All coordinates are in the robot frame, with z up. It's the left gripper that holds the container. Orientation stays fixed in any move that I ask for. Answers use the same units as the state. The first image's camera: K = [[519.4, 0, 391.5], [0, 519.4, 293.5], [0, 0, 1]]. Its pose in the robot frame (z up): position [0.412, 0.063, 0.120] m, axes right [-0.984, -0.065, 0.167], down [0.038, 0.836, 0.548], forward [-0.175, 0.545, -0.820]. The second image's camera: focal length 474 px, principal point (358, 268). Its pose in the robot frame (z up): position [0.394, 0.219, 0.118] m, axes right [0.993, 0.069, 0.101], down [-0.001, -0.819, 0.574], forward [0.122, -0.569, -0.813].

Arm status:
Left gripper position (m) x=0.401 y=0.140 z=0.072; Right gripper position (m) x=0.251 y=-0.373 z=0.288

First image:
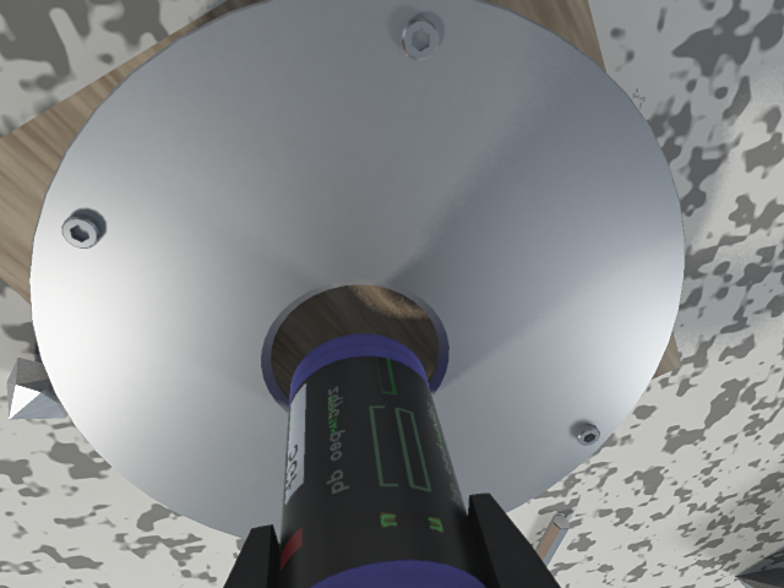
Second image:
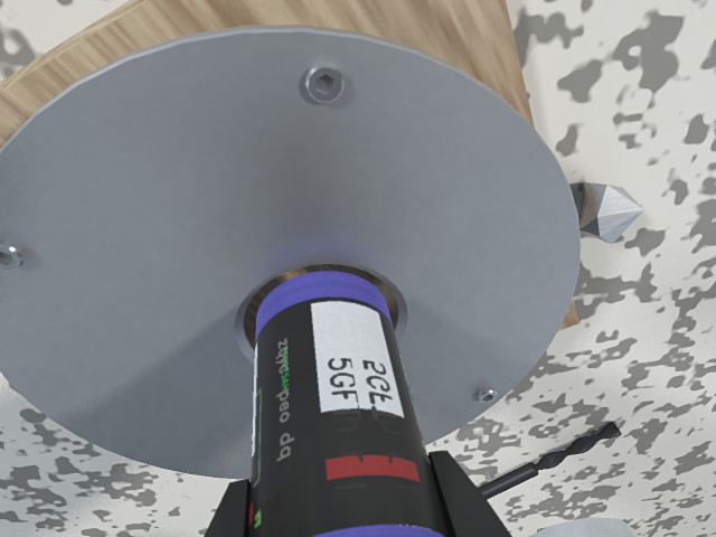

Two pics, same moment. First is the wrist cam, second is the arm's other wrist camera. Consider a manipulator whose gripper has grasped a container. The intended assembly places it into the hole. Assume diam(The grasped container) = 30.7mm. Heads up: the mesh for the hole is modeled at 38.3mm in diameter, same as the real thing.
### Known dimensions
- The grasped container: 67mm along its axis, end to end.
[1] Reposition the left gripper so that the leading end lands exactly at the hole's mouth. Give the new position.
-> x=0.401 y=0.135 z=0.071
